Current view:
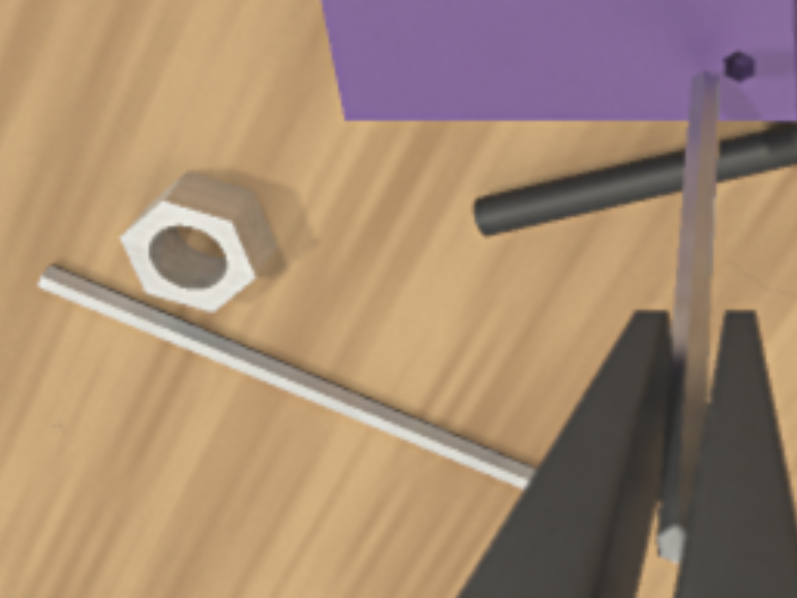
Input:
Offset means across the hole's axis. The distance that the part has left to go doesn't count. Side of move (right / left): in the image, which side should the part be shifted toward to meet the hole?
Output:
Right
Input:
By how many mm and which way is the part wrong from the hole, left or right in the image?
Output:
3.6 mm left
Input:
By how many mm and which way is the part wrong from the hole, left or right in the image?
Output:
3.6 mm left
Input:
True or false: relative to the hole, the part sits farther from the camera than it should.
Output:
True
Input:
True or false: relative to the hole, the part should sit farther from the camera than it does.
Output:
False
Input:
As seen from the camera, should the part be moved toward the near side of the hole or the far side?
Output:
near
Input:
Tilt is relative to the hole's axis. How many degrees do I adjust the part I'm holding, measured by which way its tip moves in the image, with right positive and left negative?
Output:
5°
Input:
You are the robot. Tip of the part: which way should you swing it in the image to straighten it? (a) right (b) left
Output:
a
